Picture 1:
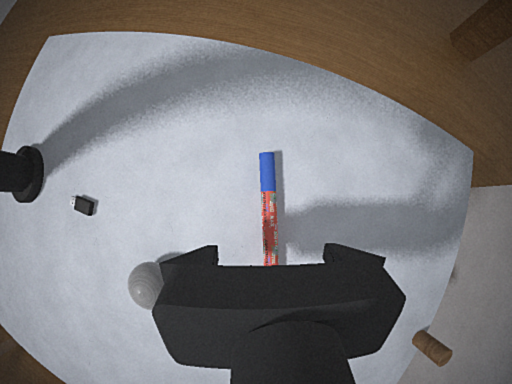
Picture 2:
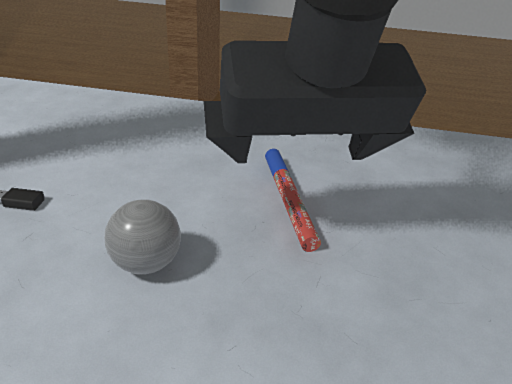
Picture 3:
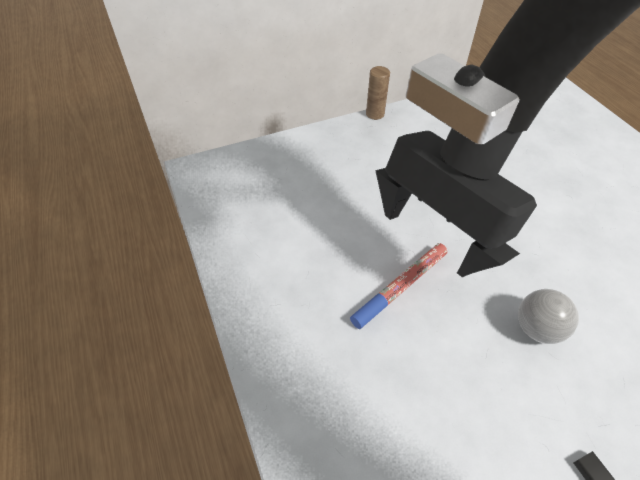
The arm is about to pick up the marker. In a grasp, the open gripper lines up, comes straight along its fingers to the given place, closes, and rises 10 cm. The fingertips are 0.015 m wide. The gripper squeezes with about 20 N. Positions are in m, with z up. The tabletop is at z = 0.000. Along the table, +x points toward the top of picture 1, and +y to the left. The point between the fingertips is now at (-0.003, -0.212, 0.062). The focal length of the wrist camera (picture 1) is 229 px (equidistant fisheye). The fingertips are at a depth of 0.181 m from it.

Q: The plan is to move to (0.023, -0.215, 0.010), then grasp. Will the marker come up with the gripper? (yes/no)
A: yes

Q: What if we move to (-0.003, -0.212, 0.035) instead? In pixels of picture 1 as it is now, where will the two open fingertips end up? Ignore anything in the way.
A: (222, 246) and (314, 244)

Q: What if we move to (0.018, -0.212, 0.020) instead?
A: (224, 222) and (311, 221)
